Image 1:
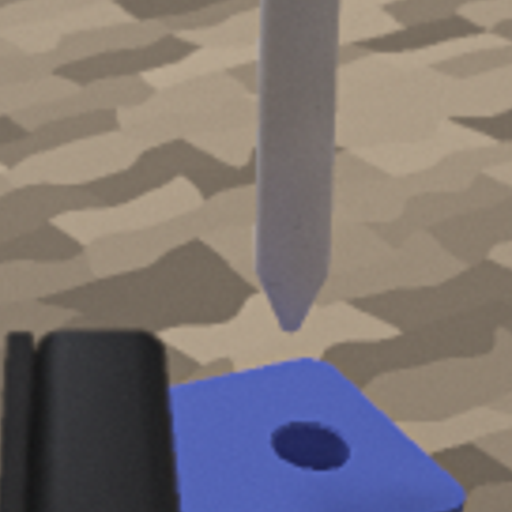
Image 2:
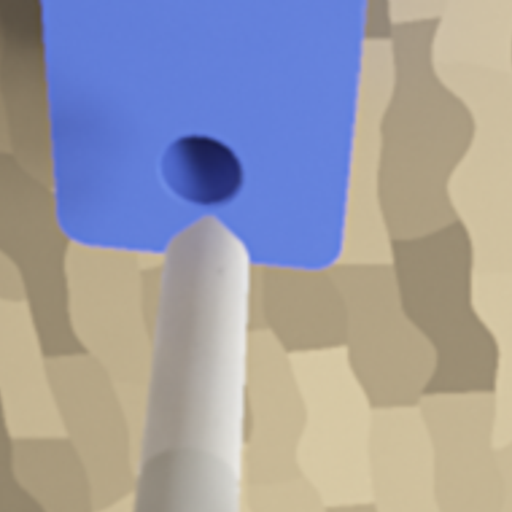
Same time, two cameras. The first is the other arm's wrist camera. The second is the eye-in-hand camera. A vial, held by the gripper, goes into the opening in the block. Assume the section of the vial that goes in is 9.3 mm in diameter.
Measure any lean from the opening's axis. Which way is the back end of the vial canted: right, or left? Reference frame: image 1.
It's canted left.
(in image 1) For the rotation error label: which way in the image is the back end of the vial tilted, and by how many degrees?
Left, 5.5°
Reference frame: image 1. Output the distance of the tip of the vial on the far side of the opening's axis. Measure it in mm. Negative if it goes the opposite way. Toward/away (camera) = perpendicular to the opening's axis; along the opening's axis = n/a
+0.3
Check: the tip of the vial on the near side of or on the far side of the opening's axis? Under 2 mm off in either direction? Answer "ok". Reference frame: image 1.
ok
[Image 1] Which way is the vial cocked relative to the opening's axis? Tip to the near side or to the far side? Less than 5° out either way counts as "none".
none
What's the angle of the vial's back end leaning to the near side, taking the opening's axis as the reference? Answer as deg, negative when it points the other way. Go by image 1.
-1.4
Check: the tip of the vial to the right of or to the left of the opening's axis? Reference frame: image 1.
Left
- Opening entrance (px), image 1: (312, 445)
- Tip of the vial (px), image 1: (290, 327)
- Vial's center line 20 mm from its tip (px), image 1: (294, 182)
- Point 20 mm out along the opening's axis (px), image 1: (332, 311)
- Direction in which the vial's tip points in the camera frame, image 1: [0.01, 0.90, 0.43]
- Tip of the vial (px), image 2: (209, 223)
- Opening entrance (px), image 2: (200, 172)
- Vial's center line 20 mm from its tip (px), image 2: (201, 319)
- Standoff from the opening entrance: 16.6 mm
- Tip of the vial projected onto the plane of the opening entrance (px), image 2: (225, 149)
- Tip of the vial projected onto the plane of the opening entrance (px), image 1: (274, 438)
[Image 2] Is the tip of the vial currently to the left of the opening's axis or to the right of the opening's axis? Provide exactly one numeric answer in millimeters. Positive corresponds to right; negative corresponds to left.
+2.4
